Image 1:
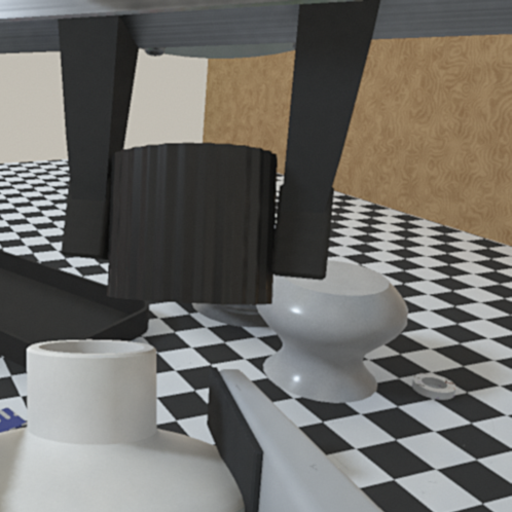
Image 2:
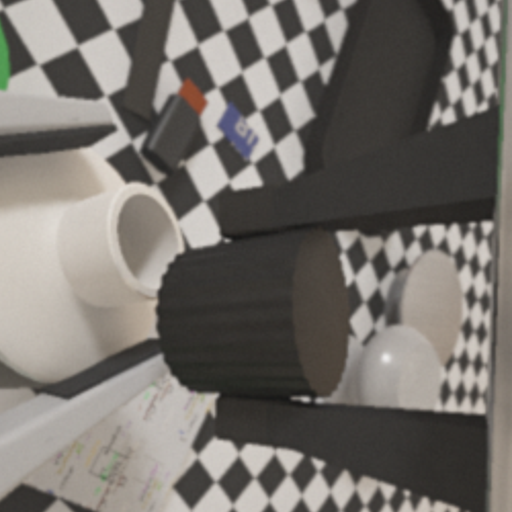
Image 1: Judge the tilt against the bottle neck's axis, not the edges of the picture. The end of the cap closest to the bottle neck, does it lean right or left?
It leans left.
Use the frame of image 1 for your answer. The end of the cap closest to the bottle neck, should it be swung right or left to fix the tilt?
It should be swung right.
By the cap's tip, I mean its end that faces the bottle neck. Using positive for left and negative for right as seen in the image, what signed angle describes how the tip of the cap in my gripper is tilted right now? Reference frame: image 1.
2°
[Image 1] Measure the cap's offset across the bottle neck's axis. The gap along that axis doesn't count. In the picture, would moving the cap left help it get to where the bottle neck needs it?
Yes
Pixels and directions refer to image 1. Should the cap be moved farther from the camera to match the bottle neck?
Yes
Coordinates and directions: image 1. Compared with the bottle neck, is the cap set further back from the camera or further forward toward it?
Further forward
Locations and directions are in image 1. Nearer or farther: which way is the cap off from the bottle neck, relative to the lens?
Nearer
